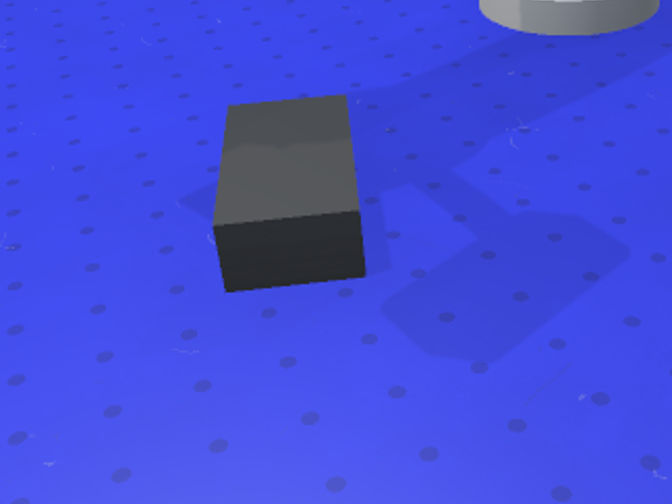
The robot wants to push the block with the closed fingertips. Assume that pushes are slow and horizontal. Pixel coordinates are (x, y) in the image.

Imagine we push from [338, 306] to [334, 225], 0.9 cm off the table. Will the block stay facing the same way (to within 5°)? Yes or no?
No
